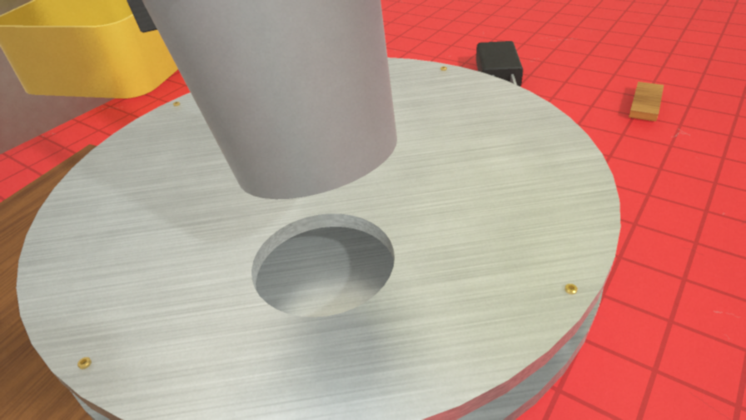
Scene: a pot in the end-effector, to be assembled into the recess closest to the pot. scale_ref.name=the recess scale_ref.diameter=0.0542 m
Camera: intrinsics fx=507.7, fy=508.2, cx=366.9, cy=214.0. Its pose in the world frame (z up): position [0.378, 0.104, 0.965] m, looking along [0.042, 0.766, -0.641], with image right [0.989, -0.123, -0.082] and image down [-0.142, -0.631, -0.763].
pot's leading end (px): (317, 154)
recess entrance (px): (323, 259)
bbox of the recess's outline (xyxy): [251, 213, 394, 316]
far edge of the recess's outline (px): (315, 215)
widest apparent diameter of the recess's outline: 144 px
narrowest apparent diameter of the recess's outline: 101 px
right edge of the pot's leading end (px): (395, 132)
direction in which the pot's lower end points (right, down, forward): [0.22, 0.82, 0.52]
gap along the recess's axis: 47 mm
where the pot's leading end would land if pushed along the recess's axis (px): (335, 258)

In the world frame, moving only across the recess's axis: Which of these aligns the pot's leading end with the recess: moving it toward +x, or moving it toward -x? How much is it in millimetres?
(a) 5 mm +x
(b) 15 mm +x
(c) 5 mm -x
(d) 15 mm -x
c

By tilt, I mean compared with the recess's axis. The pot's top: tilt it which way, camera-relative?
Toward the camera.

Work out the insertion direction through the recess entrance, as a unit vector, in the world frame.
[0.00, 0.00, -1.00]

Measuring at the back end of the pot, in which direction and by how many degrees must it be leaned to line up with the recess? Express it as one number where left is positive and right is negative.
-6.7°

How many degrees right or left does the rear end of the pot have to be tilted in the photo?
6.7° right.

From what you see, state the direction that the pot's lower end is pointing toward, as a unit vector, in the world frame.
[0.13, -0.15, -0.98]

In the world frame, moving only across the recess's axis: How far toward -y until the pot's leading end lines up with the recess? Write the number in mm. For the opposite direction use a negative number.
0

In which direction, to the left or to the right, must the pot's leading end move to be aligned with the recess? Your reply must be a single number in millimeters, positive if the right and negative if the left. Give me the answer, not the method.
-5
